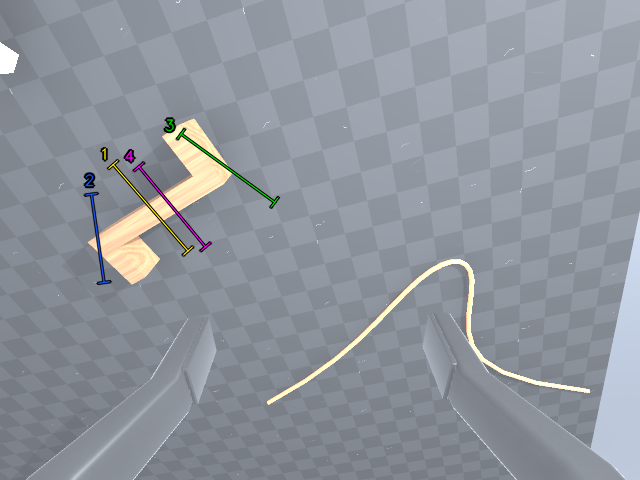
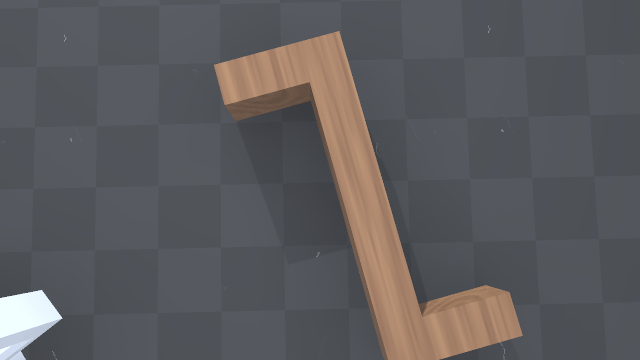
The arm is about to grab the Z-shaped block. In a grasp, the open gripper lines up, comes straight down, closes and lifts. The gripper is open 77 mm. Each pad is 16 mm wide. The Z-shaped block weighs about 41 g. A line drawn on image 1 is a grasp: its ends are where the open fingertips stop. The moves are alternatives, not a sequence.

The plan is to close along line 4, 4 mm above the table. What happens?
It's held firmly, and lifts cleanly.

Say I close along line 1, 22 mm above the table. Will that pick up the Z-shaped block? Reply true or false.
true

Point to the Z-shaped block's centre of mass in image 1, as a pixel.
[160, 207]
